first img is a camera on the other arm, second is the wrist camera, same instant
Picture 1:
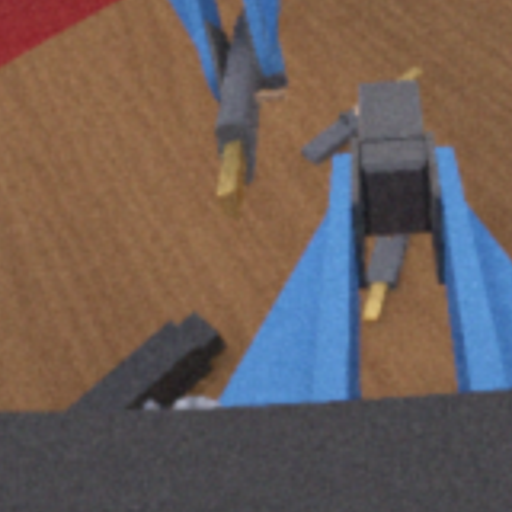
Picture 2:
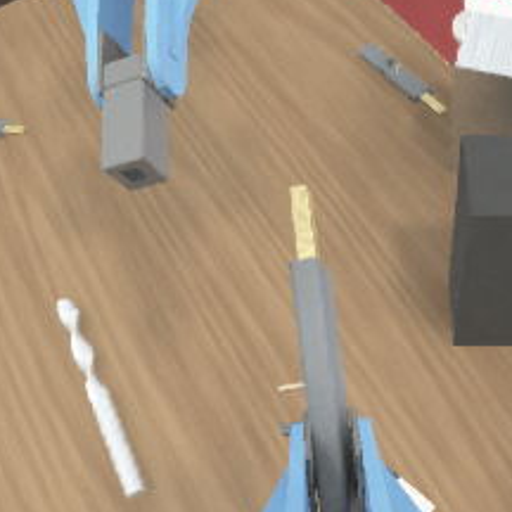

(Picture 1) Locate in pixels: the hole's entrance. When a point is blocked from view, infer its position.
[390, 114]
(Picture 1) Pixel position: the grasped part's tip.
[228, 205]
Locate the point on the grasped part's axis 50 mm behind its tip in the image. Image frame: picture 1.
[245, 71]
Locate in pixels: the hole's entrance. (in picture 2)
[135, 175]
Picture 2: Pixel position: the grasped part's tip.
[300, 190]
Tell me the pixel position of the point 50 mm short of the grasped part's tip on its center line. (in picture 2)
[333, 454]
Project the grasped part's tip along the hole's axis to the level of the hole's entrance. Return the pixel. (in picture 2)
[299, 177]
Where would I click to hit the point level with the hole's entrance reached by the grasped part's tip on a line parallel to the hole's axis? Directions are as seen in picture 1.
[226, 215]
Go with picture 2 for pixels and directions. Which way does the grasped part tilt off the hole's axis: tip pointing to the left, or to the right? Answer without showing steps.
left
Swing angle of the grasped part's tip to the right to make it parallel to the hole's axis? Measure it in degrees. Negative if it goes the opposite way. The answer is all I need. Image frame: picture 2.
2
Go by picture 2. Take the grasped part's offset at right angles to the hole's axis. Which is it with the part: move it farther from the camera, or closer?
Move it closer to the camera, 4.9 mm.
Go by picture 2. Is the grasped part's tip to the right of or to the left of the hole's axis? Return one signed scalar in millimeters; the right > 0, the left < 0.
30.2
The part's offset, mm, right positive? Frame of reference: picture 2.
30.2 mm
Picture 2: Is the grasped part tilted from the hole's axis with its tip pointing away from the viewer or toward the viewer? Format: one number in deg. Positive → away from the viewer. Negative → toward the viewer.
1
